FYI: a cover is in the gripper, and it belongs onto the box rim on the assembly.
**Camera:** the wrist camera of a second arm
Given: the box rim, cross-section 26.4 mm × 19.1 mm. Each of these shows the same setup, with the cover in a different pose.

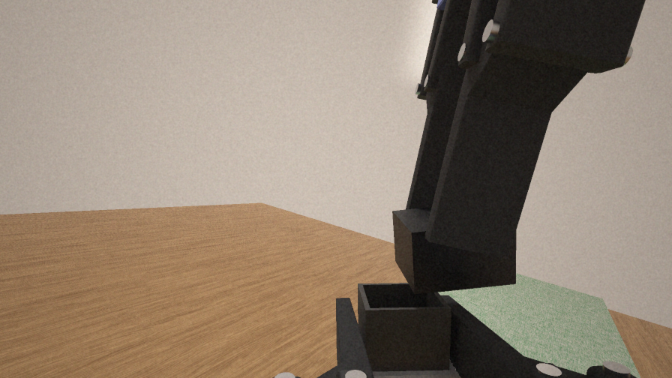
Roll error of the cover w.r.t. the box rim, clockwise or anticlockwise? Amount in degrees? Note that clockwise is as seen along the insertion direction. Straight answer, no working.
0°

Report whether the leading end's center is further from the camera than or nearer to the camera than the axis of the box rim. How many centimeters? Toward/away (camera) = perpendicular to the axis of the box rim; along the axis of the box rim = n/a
0.5 cm further

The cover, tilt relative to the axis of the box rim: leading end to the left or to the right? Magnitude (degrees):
3° right

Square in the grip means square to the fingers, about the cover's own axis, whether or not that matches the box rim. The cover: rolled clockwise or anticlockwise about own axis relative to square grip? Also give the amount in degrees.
4° anticlockwise

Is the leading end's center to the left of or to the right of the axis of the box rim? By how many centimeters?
1.5 cm right
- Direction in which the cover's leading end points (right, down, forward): [0.10, 0.98, 0.17]

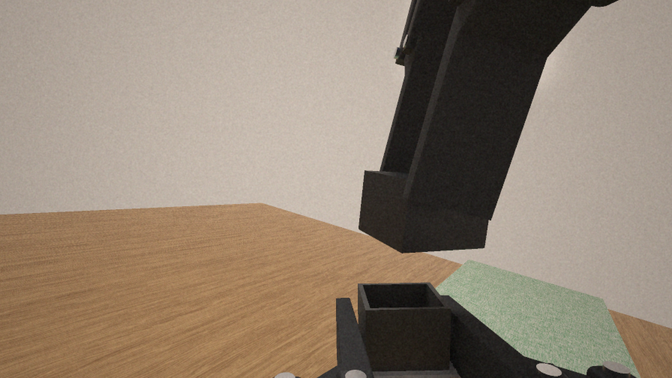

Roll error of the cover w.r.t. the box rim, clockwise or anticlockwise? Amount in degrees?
22° anticlockwise

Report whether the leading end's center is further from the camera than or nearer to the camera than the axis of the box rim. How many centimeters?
0.3 cm nearer

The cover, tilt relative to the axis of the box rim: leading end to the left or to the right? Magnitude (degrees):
6° left

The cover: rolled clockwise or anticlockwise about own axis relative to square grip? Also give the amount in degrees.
22° anticlockwise

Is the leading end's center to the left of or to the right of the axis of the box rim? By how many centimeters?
0.5 cm right
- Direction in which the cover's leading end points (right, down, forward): [-0.09, 0.99, 0.11]

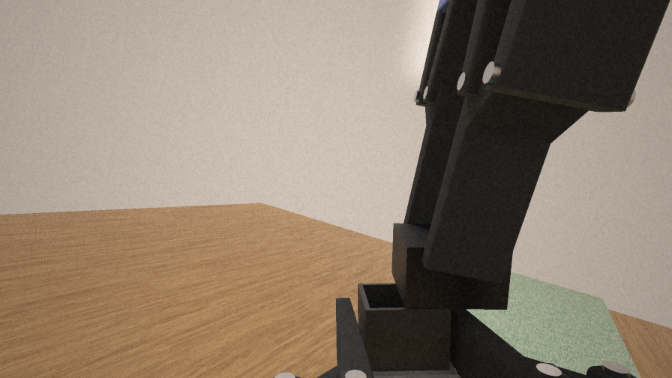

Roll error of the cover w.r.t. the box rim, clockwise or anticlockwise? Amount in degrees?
3° clockwise

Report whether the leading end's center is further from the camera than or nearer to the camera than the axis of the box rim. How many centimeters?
0.5 cm further

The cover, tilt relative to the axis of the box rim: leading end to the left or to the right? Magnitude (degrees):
2° left

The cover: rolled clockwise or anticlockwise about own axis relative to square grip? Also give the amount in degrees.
0°

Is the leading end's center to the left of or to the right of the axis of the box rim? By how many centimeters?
1.4 cm right
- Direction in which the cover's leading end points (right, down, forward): [0.01, 0.98, 0.17]

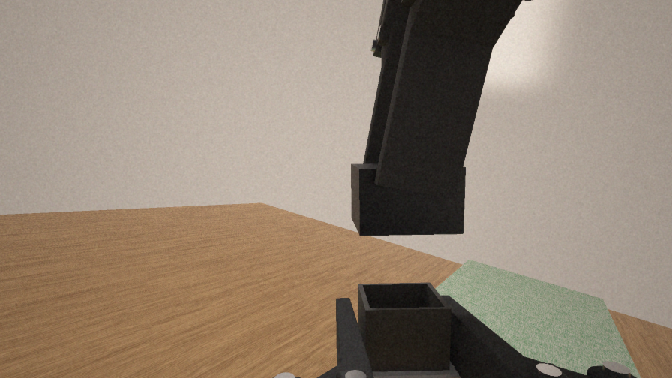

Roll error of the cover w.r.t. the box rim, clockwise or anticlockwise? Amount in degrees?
0°

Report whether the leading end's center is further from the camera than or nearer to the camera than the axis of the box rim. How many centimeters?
0.0 cm

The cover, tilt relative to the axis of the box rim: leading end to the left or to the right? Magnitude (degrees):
0°

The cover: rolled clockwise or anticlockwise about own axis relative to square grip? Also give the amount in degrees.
0°

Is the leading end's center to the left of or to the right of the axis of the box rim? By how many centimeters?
0.0 cm
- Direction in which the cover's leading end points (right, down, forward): [0.01, 0.99, 0.11]

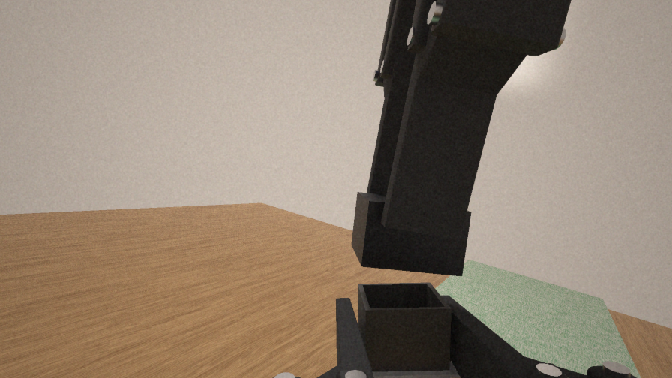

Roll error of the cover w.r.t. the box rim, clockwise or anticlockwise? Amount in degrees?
1° anticlockwise

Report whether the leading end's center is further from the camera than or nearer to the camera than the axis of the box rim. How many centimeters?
0.0 cm

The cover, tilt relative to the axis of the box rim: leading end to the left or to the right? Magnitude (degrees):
6° left

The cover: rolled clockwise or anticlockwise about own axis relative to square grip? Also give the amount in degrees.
0°

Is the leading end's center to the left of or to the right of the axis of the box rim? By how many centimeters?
0.0 cm
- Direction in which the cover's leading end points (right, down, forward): [-0.11, 0.99, 0.07]

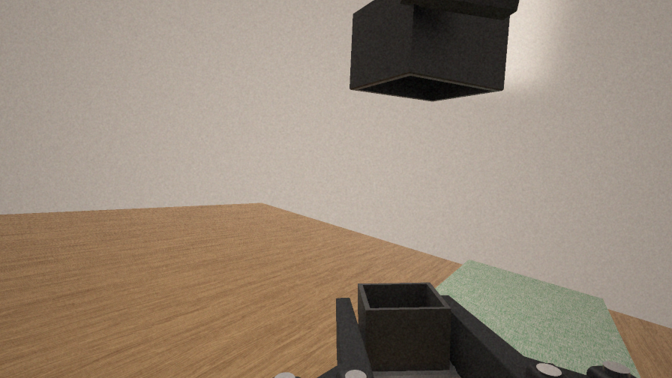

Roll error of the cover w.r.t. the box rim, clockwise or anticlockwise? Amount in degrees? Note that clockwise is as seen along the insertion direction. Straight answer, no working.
27° anticlockwise

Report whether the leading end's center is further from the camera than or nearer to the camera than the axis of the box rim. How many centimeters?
1.8 cm nearer

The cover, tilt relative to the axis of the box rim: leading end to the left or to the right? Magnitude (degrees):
3° left

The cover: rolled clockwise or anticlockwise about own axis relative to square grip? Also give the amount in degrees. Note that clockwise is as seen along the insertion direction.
26° anticlockwise

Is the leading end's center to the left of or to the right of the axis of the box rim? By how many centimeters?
0.6 cm right
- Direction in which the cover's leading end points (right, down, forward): [-0.04, 1.00, 0.08]

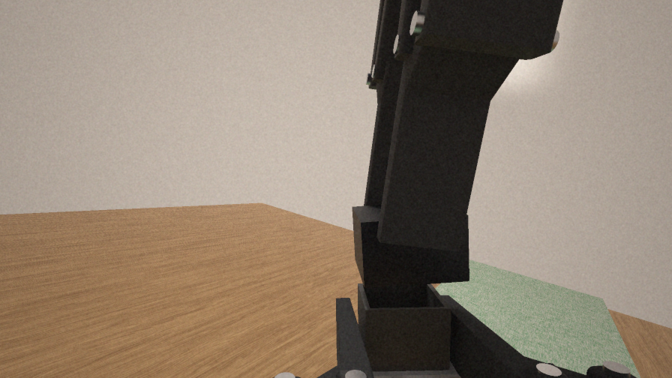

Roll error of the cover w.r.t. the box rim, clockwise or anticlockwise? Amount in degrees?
0°

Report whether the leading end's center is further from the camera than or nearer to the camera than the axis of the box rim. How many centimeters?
0.2 cm nearer

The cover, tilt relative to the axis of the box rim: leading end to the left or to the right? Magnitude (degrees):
3° right

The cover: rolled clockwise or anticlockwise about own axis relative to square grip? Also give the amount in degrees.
0°

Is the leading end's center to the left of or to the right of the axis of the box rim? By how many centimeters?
0.2 cm right
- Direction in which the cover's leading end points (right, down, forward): [0.07, 0.99, 0.11]

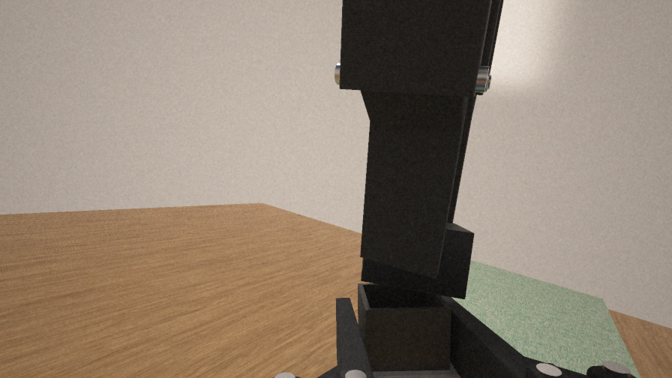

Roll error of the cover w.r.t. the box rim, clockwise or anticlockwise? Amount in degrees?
9° clockwise

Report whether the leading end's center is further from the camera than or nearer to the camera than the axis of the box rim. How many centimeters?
0.1 cm further

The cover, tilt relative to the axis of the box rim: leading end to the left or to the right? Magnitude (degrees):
7° left

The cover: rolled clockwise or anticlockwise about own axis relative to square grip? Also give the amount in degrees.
18° anticlockwise

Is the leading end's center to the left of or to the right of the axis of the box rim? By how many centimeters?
0.2 cm right
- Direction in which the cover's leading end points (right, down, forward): [-0.13, 0.99, 0.01]
